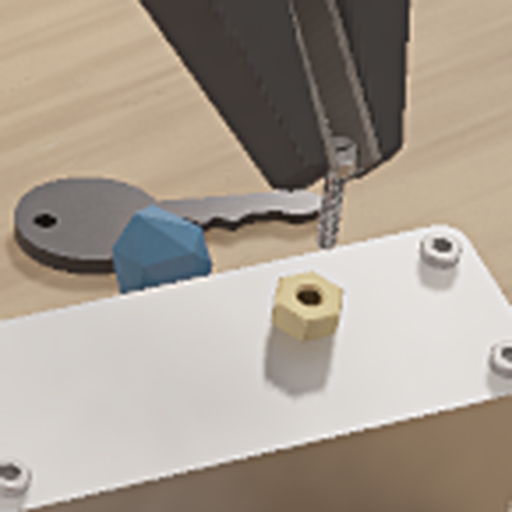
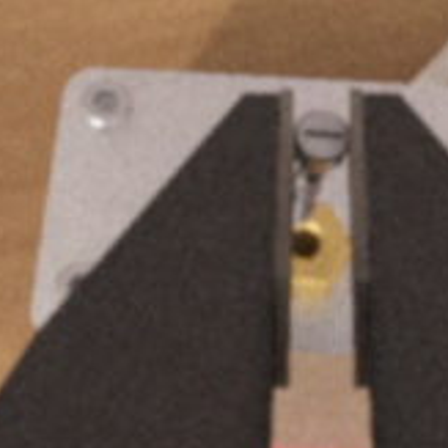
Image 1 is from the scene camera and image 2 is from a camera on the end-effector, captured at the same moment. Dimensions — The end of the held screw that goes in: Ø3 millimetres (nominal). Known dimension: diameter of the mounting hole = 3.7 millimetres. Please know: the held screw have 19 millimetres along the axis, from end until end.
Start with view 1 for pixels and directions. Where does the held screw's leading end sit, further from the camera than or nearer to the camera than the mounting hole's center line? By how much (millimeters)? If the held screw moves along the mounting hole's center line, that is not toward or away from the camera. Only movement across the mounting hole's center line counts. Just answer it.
1.2 mm further
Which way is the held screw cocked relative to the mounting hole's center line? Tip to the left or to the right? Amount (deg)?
4° right
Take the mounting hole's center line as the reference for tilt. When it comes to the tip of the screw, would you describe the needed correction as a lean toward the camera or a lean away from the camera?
Toward
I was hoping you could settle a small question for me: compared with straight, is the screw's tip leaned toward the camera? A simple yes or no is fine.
No
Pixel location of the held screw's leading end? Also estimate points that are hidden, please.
(326, 243)
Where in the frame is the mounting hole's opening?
(310, 295)
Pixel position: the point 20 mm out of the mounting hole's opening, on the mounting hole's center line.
(334, 197)
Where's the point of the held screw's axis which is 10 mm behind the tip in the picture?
(332, 195)
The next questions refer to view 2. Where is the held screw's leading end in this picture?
(298, 212)
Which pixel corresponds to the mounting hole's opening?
(305, 241)
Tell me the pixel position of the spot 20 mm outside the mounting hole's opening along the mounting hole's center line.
(314, 164)
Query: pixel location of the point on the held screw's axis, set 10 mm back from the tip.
(310, 173)
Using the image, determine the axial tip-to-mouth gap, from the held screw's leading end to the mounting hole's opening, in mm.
9.6
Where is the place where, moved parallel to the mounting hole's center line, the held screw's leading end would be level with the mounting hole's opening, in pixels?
(295, 247)
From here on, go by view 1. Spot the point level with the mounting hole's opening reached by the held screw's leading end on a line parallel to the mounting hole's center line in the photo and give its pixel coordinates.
(314, 290)
